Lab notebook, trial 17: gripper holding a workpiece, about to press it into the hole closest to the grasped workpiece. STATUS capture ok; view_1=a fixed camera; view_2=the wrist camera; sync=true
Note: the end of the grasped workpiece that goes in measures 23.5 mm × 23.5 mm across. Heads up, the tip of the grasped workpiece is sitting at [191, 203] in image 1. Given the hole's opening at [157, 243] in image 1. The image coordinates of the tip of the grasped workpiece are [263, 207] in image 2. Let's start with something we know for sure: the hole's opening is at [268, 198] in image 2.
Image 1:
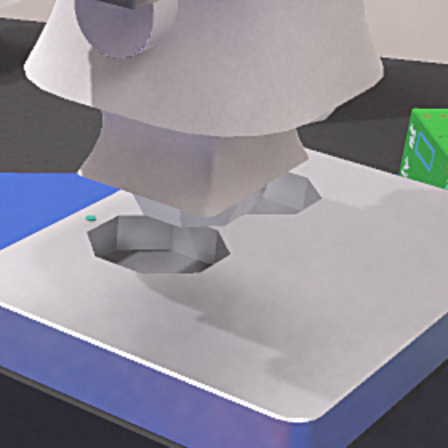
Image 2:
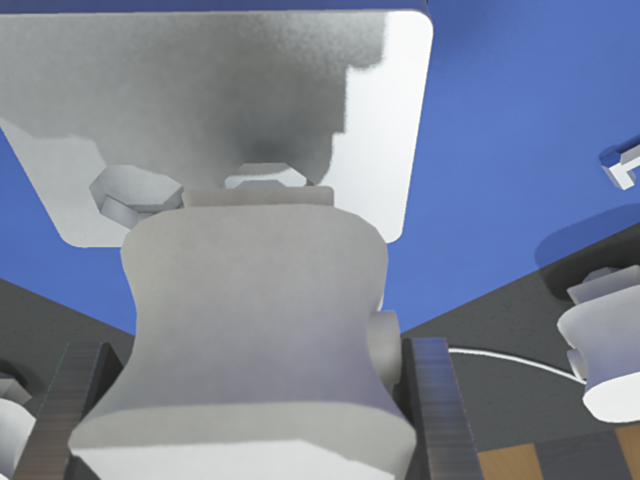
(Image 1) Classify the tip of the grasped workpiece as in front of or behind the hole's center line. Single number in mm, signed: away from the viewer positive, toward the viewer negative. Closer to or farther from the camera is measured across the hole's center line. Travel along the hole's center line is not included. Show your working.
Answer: Image 1: tip at [191, 203], hole at [157, 243]
Image 2: tip at [263, 207], hole at [268, 198]
Let g be the gap along the axis, d the offset away from image 1's camera, and s the offset to the right in image 1
s ≈ 5.3 mm
In image 1 it looks 7.4 mm out along the axis: 0.91 g + 0.42 d = 7.4
In image 2 it looks -0.9 mm across the axis (right is positive): -0.78 d - 0.62 s = -0.9
Solving: g = 9.5 mm, d = -3.1 mm
Answer: -3.1
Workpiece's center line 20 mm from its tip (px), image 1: [202, 93]
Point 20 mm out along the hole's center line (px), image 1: [168, 138]
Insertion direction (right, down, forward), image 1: [-0.04, 0.82, 0.57]
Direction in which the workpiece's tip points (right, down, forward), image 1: [-0.03, 0.81, 0.58]
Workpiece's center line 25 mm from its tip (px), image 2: [259, 288]
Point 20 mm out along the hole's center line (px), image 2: [263, 255]
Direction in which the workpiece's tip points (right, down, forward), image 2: [-0.03, -0.75, 0.66]
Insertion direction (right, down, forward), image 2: [-0.01, -0.75, 0.66]
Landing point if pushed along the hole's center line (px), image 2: [265, 181]
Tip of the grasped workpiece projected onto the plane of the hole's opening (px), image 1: [185, 252]
